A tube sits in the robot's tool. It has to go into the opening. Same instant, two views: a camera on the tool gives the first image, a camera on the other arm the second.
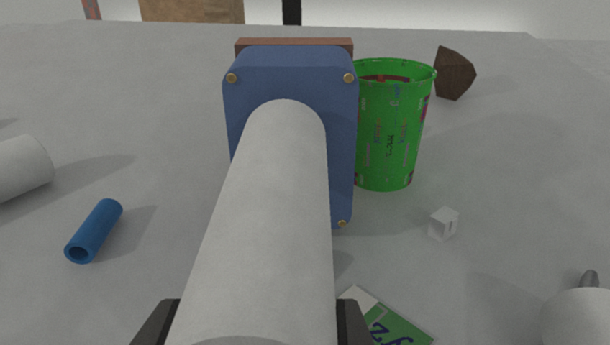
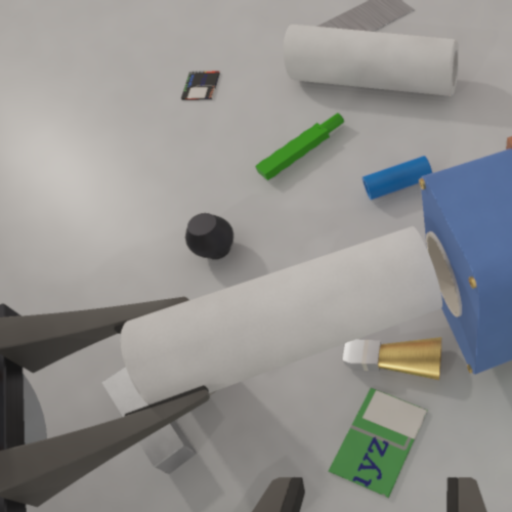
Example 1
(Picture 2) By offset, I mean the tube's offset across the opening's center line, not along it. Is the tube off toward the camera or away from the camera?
toward the camera
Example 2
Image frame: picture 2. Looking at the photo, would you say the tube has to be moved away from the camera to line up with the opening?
Yes
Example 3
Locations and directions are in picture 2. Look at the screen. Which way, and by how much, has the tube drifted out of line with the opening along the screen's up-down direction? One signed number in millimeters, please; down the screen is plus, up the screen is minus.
-5.8 mm
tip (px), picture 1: (284, 137)
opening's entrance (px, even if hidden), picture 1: (280, 159)
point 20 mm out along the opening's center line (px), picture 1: (277, 178)
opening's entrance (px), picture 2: (442, 275)
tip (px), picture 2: (426, 267)
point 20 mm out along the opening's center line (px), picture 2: (403, 288)
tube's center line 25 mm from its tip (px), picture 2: (374, 285)
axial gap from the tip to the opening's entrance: 8.8 mm
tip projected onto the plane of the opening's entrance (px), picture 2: (443, 261)
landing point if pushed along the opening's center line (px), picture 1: (286, 130)
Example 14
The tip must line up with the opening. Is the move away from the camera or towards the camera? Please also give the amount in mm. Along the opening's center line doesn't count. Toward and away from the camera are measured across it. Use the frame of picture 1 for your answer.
17.0 mm away
